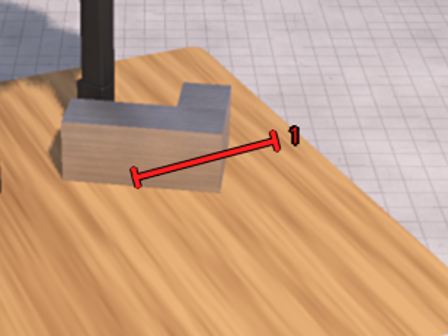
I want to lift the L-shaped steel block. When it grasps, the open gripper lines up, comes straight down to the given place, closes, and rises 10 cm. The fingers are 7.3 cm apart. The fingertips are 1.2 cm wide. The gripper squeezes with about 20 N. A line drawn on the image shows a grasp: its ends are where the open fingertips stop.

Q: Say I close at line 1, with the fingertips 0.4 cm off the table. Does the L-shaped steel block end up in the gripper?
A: No.
